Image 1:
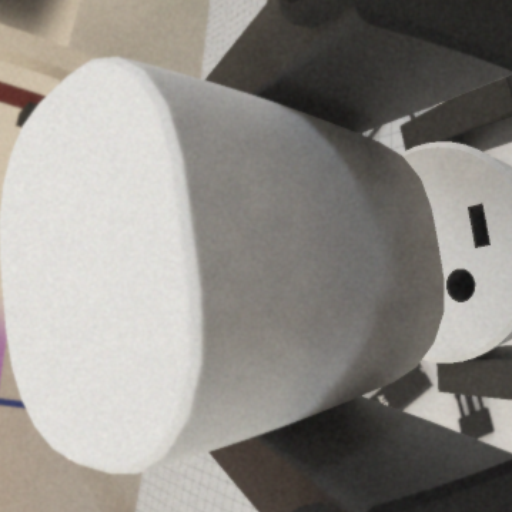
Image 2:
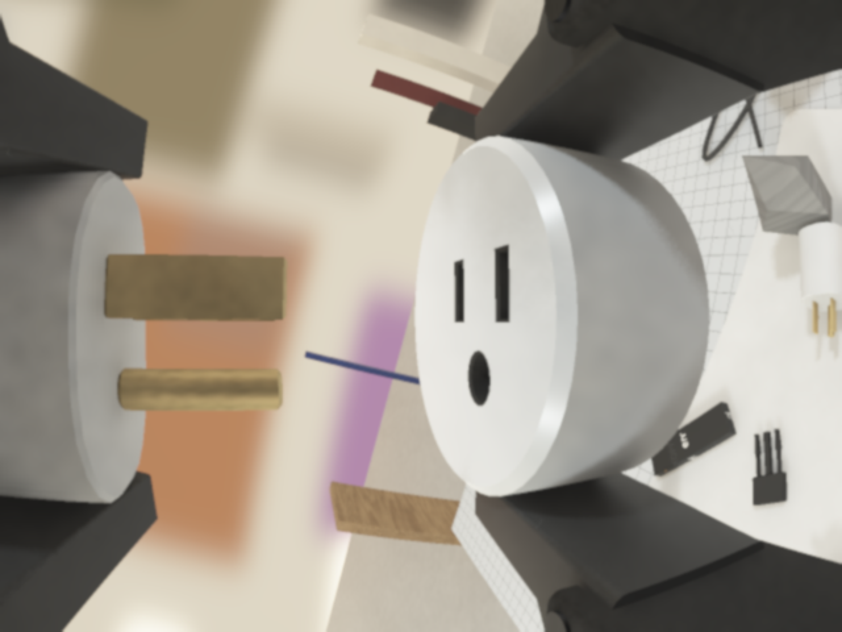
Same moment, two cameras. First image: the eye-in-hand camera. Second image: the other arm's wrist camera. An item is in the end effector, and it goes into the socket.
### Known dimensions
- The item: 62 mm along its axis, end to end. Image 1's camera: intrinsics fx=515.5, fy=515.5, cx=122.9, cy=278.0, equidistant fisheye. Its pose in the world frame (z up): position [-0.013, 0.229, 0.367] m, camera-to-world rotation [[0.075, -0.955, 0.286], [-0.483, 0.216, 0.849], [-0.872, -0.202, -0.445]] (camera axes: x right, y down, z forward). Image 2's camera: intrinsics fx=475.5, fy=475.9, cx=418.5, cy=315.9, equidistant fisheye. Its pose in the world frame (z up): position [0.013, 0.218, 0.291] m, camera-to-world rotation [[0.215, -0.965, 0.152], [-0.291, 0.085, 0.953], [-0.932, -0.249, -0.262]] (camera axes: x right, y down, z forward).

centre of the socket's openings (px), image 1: (456, 256)
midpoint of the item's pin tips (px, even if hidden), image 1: (394, 264)
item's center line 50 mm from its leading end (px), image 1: (174, 267)
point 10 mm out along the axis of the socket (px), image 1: (437, 257)
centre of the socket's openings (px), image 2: (478, 330)
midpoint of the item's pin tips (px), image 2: (280, 338)
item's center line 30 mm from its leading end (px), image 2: (35, 335)
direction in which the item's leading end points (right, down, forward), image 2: [0.93, 0.01, 0.37]
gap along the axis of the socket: 23.4 mm
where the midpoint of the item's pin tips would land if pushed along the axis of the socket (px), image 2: (471, 336)
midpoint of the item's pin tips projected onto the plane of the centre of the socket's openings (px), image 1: (447, 262)
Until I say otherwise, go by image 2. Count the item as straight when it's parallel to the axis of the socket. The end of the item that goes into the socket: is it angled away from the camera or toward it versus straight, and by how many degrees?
Away from the camera, 4°
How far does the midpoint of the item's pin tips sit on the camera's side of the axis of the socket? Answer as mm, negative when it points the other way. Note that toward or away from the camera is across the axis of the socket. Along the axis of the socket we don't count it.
-2.3
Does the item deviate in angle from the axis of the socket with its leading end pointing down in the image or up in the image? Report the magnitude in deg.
0 degrees
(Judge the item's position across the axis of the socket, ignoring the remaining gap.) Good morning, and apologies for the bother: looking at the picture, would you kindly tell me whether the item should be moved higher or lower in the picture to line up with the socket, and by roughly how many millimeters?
Higher, by 0.7 mm
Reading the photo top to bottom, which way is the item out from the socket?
Toward the bottom
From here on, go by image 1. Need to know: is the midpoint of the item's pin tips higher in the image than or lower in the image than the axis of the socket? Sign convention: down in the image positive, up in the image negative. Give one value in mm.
1.1
